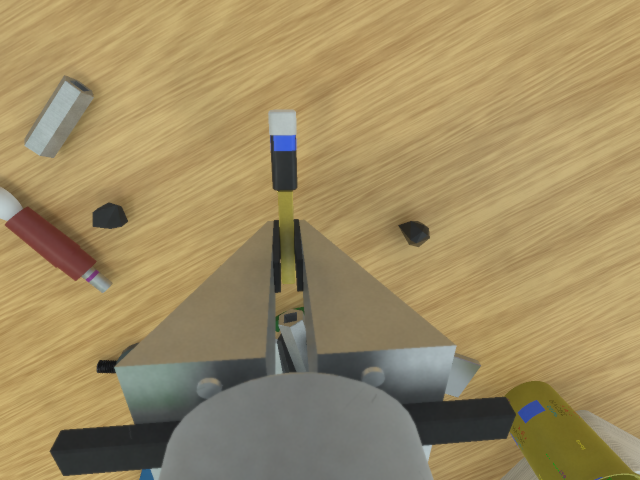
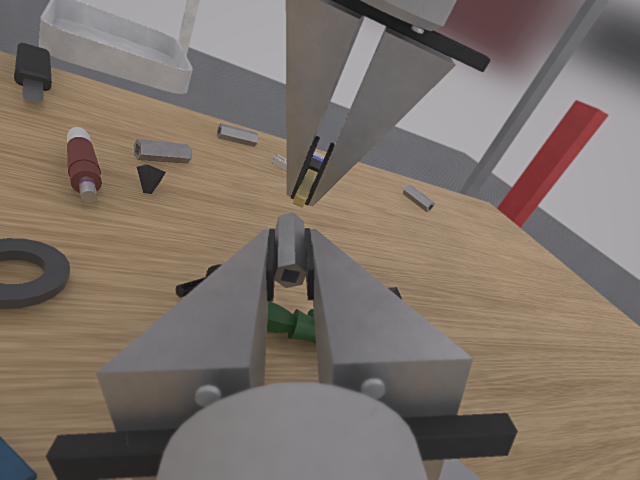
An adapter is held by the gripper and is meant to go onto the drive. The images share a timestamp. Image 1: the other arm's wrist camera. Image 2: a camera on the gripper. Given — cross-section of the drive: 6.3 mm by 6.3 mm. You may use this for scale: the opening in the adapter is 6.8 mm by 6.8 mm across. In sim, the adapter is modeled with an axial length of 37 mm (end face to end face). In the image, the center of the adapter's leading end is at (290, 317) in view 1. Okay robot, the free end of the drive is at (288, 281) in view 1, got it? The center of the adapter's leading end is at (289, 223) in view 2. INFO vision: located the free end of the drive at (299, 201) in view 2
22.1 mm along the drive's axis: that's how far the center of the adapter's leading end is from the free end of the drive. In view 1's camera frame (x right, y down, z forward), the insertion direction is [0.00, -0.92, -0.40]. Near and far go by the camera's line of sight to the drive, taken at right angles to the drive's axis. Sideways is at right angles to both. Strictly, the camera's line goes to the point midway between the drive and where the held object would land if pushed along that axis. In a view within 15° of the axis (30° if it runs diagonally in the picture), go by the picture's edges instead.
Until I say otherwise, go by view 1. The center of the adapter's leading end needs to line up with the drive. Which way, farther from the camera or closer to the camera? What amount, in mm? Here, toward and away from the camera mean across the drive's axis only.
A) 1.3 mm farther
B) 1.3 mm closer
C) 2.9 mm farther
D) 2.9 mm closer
D
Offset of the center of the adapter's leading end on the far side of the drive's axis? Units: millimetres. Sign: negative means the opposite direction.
2.9
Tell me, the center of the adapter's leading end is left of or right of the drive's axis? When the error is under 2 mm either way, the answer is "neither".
neither
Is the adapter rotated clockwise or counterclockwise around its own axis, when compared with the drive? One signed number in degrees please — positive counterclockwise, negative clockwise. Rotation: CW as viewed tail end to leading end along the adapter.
3.9
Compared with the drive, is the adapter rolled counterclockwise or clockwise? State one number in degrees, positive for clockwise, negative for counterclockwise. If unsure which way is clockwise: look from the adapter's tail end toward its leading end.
-3.9
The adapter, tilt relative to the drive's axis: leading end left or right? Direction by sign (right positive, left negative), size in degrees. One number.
-14.1
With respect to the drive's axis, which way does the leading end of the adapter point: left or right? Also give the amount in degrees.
14.1° left
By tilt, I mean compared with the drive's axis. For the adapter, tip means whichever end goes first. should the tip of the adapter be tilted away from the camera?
yes
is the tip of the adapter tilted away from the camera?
no
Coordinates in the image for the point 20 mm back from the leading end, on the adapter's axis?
(300, 346)
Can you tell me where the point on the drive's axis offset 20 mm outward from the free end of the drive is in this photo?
(290, 317)
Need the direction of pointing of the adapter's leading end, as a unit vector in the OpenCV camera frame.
[-0.24, -0.84, -0.49]
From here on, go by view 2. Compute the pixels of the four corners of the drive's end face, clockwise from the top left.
(296, 195), (305, 199), (301, 207), (292, 203)
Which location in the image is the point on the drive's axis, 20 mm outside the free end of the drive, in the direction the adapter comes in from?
(292, 217)
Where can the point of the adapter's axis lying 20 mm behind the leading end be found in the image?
(289, 250)
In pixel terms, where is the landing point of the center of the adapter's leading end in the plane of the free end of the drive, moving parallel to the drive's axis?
(297, 206)
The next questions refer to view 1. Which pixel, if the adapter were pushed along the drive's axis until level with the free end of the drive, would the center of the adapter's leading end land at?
(288, 278)
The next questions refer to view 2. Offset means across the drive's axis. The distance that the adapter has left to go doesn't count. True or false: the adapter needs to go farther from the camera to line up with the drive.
False
